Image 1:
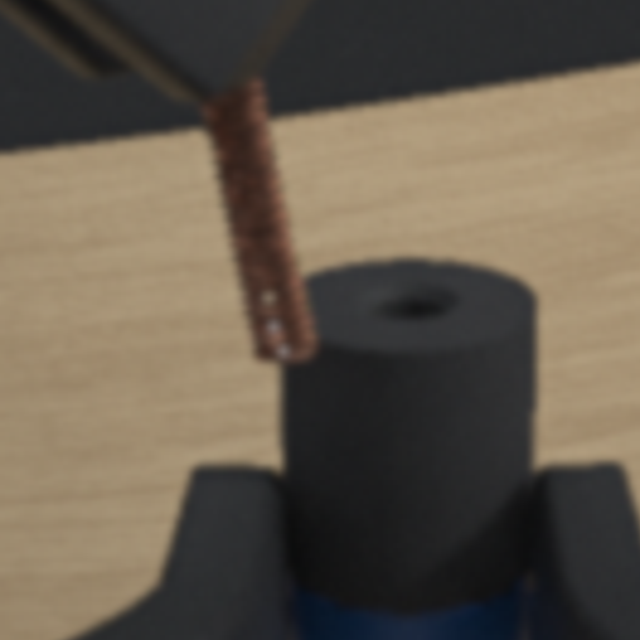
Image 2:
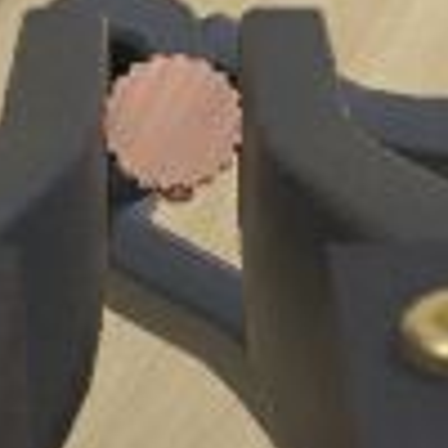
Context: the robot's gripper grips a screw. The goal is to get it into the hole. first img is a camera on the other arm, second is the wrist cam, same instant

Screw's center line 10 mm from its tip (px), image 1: [251, 194]
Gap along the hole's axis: 0.4 mm
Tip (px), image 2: [177, 183]
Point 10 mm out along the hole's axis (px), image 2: [132, 22]
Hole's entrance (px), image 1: [407, 301]
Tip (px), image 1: [285, 353]
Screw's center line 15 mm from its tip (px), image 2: [175, 154]
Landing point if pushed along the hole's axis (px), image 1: [285, 360]
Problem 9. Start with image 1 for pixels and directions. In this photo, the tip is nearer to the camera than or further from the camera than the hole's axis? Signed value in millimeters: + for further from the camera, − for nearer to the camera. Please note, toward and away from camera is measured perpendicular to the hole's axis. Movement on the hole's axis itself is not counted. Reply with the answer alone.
-9.7
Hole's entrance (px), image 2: [119, 63]
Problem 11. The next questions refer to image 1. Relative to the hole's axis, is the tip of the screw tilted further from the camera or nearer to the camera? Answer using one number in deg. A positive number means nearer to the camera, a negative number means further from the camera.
+4
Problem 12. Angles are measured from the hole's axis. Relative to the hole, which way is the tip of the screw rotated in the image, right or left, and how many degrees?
Right, 10 degrees
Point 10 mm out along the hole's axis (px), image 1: [407, 154]
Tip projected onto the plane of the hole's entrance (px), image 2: [176, 184]
